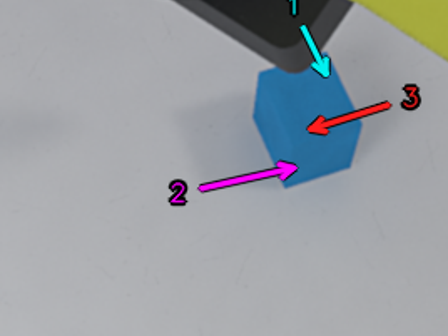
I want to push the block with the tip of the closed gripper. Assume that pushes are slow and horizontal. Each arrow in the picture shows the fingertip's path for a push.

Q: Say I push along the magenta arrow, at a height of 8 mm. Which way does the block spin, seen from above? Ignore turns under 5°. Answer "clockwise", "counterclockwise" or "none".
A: counterclockwise
